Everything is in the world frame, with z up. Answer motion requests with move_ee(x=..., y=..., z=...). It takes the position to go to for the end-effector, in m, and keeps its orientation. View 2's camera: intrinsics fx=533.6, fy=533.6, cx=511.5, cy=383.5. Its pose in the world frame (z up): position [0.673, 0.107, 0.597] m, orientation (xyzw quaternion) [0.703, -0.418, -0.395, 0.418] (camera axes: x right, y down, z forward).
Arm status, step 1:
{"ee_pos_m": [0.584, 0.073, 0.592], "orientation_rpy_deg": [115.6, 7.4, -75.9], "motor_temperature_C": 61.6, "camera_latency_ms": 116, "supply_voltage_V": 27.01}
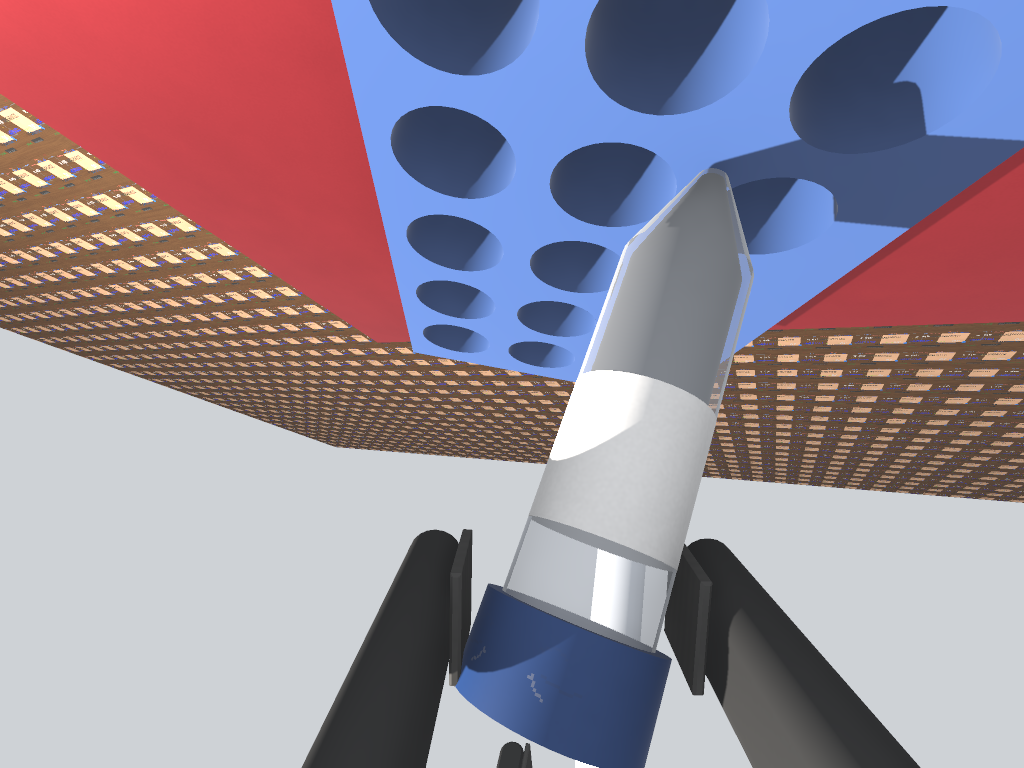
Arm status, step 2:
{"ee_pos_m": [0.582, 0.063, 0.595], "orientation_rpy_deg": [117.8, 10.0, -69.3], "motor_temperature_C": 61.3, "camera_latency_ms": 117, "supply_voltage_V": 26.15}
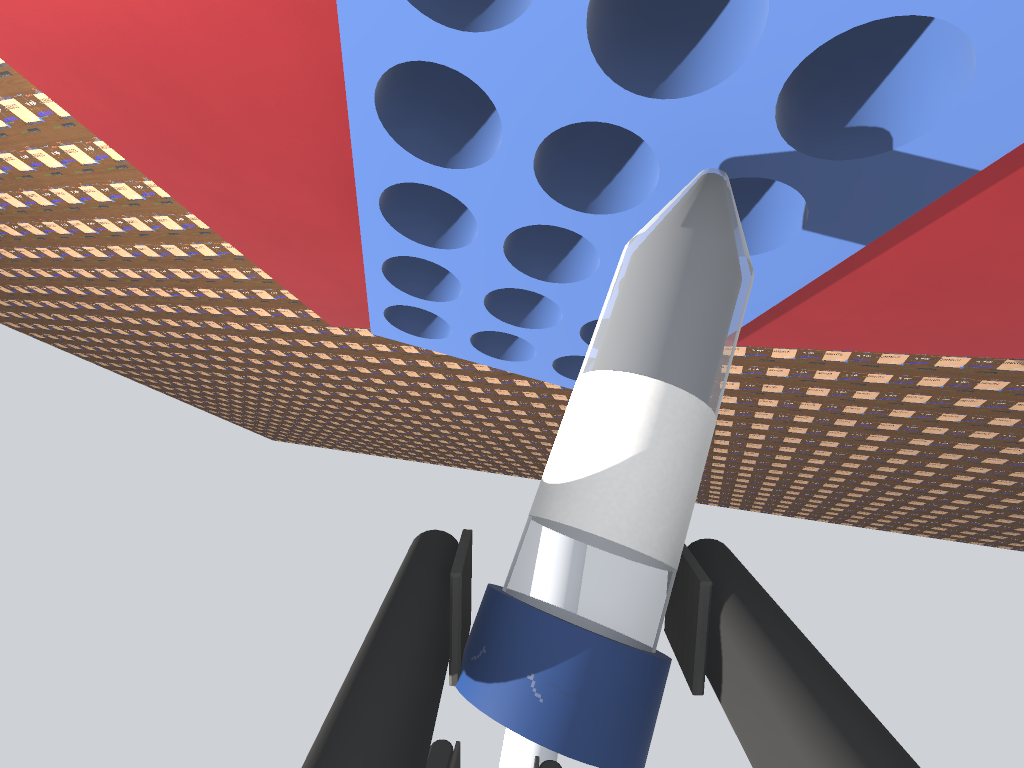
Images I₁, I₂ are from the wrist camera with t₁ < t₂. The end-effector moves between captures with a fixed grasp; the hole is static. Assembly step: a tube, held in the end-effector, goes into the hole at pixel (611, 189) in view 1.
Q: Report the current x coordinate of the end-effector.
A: 0.582 m

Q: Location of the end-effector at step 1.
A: [0.584, 0.073, 0.592]

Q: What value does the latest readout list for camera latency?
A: 117 ms
